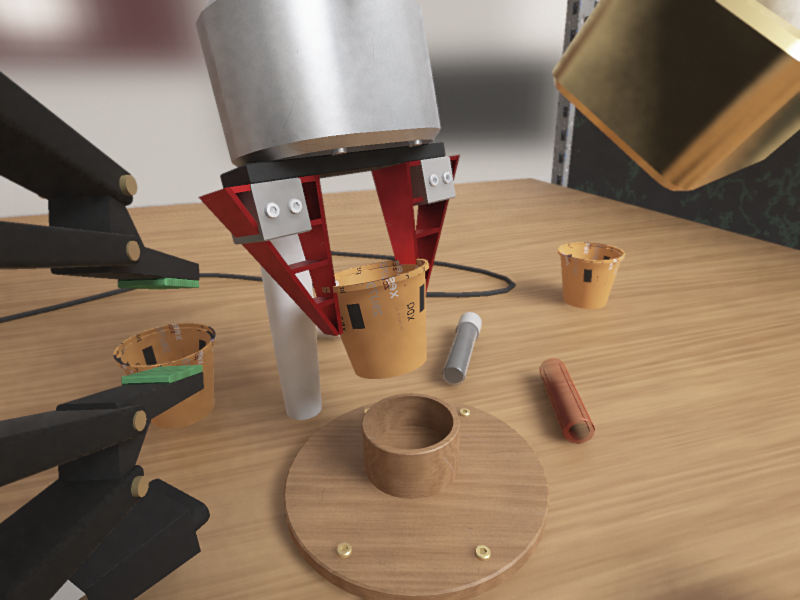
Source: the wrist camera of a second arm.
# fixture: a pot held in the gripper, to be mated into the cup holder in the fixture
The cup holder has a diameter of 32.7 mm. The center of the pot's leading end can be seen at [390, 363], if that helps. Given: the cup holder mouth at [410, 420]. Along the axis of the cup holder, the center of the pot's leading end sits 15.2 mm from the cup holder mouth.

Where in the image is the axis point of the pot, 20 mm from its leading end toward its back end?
[380, 316]

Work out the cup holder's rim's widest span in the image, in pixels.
86

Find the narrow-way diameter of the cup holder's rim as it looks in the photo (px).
53

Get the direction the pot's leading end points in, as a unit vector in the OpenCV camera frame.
[0.19, 0.96, 0.22]

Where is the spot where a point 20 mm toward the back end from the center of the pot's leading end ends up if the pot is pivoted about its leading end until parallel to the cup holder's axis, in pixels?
[388, 318]

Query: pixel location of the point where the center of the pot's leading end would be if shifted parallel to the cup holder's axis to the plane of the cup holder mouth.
[392, 395]

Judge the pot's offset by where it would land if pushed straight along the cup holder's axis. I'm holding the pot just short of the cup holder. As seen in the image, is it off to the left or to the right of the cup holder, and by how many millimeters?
To the left, 7.0 mm

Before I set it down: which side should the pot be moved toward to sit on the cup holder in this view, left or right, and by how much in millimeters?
Right, 7.0 millimeters

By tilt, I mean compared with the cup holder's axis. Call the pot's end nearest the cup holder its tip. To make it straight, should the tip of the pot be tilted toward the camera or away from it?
The tip should be tilted 10° away from the camera.

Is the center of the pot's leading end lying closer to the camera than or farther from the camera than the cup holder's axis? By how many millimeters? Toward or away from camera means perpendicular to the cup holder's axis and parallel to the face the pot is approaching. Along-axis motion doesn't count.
17.0 mm farther

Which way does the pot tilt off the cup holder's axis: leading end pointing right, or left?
right

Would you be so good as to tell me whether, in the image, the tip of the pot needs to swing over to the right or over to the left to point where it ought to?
It needs to swing 9° over to the left.

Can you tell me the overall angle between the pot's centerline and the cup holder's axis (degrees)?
13
